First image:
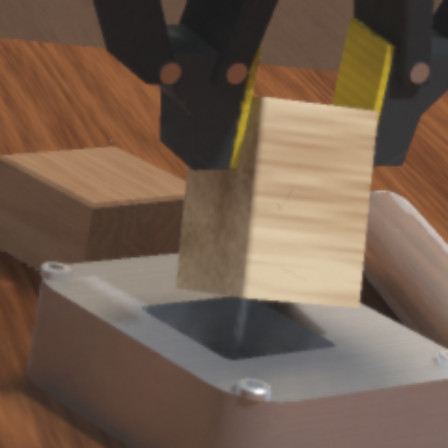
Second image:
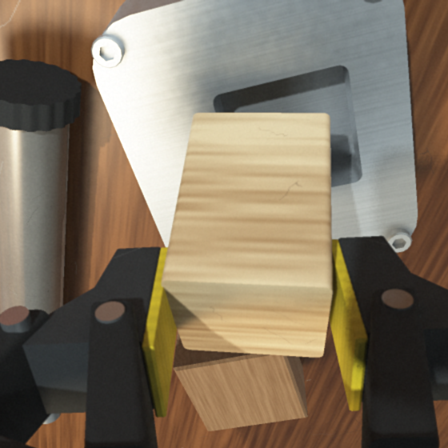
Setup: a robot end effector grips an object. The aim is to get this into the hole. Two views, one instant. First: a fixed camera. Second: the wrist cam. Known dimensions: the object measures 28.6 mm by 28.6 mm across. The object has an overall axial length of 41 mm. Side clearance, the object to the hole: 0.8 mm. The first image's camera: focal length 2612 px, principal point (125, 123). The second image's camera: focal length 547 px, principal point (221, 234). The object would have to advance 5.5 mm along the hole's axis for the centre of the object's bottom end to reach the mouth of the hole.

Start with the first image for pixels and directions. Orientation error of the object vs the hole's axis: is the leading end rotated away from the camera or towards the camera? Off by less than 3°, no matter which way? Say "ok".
towards

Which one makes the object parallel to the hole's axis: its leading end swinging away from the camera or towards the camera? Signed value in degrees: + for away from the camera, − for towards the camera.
17

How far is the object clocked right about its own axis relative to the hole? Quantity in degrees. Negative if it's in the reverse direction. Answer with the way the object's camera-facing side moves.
-11

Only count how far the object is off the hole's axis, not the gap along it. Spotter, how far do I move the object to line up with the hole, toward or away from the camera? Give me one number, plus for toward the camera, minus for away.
+5.2 mm

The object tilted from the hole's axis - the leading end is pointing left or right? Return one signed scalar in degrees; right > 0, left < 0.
5

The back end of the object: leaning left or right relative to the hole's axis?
left

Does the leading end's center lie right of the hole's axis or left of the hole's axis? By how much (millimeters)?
4.7 mm right

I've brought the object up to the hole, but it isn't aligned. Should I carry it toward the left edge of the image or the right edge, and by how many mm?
The left edge, 4.7 mm

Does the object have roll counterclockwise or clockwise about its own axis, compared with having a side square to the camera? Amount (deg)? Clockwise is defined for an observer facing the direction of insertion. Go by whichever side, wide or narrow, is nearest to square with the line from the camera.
32° counterclockwise
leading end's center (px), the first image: (266, 297)
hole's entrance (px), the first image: (238, 326)
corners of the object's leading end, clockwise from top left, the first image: (173, 287), (287, 297), (361, 308), (243, 297)
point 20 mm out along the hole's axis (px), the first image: (254, 235)
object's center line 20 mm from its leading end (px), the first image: (275, 202)
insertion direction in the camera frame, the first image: [-0.16, 0.95, 0.27]
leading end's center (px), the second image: (262, 160)
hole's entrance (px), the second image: (290, 140)
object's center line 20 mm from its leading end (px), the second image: (256, 232)
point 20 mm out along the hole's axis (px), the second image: (296, 187)
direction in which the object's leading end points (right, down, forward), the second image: [0.10, -0.82, 0.57]
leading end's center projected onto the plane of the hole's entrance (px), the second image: (261, 148)
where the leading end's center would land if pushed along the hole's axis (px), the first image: (261, 322)
